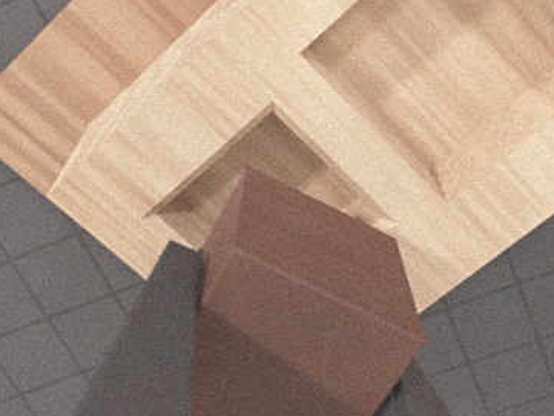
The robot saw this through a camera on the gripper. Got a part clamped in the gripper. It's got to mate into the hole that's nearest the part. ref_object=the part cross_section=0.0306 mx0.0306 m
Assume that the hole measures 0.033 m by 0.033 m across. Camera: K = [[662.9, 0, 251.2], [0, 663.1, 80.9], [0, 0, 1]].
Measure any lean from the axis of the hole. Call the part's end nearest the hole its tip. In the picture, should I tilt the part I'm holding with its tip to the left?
Yes

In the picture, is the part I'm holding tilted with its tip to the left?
No

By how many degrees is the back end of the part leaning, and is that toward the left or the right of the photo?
3°, toward the left.

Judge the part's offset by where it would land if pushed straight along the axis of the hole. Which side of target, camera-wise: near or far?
Far.

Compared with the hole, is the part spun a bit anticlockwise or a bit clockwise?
anticlockwise

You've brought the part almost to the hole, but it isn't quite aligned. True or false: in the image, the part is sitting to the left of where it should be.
False

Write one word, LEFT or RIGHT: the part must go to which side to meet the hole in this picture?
LEFT

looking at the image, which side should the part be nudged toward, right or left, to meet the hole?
left

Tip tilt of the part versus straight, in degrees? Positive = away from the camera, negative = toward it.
+4°

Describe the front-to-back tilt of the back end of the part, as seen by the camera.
Leaning toward the camera

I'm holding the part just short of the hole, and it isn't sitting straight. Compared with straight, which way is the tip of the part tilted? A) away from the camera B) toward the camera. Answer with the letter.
A
